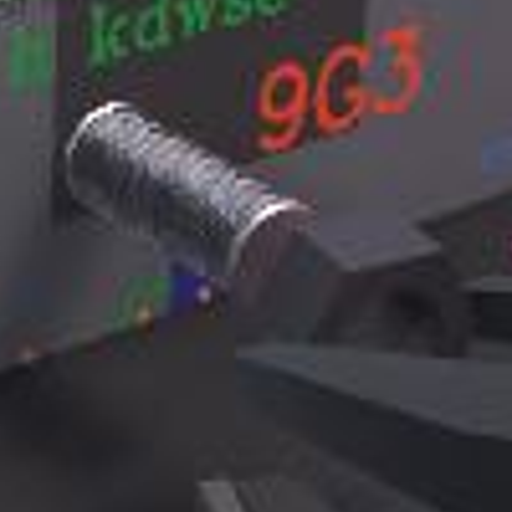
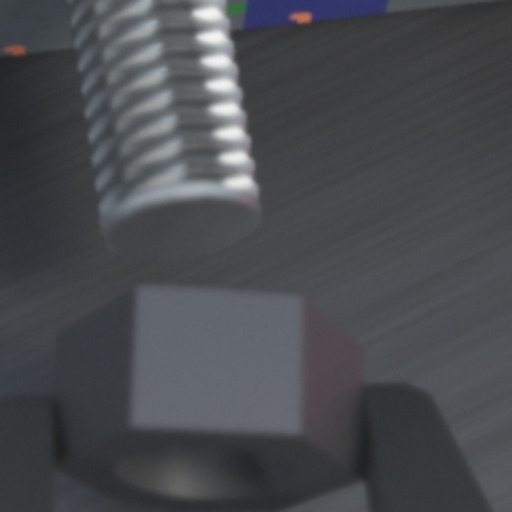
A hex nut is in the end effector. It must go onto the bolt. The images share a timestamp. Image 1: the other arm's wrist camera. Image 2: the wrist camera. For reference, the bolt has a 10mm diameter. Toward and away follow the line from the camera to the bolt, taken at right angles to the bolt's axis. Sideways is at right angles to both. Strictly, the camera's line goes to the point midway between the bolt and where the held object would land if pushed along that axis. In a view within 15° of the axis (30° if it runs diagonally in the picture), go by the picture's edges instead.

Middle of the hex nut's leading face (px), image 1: (332, 300)

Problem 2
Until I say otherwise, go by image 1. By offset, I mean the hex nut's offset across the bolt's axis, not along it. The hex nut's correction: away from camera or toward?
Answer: Toward the camera.

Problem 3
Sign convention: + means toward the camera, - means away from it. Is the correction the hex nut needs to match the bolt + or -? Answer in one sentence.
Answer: The correction is +.
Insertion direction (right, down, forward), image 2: [-0.14, -0.95, 0.28]
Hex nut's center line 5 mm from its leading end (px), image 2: (208, 416)

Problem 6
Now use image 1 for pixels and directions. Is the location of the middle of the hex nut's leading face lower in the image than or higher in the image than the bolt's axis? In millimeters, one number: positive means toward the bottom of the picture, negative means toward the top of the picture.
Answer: 1

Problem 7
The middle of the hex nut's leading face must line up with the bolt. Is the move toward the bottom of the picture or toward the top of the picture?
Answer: Up
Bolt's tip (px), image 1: (276, 256)
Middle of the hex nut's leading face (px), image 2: (211, 337)
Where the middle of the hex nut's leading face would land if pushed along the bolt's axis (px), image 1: (282, 269)
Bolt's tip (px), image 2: (183, 229)
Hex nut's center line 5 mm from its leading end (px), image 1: (364, 328)

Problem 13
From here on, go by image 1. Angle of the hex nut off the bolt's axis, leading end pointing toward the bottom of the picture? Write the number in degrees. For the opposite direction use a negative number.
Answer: -7

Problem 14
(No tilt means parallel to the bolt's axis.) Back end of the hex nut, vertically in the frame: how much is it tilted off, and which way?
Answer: 7°, down
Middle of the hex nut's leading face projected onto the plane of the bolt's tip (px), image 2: (194, 238)

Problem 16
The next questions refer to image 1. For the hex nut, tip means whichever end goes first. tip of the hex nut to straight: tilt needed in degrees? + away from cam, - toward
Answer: -8°

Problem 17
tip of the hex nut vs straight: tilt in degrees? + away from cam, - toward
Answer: +8°
